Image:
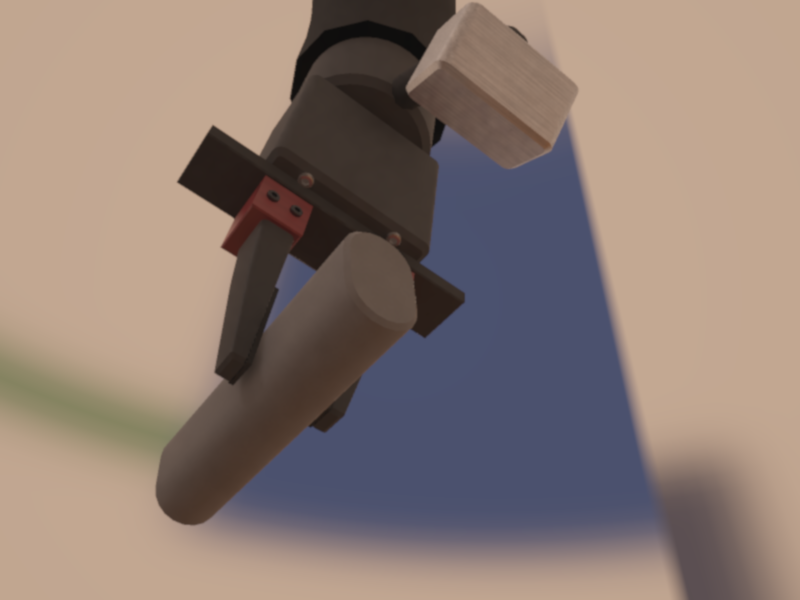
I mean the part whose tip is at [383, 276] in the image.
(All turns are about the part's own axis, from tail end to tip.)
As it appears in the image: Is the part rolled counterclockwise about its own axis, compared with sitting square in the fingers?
yes
